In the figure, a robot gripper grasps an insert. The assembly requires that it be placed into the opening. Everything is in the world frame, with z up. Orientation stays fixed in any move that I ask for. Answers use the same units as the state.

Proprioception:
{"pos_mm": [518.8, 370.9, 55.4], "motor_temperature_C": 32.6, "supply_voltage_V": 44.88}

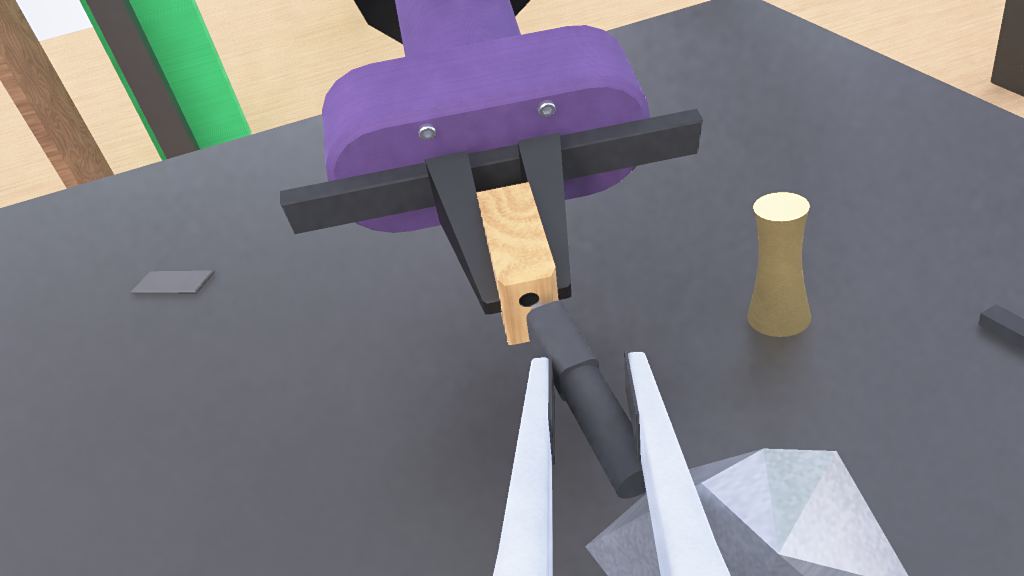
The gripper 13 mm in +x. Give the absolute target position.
[531.8, 370.9, 55.4]
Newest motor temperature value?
32.6 C
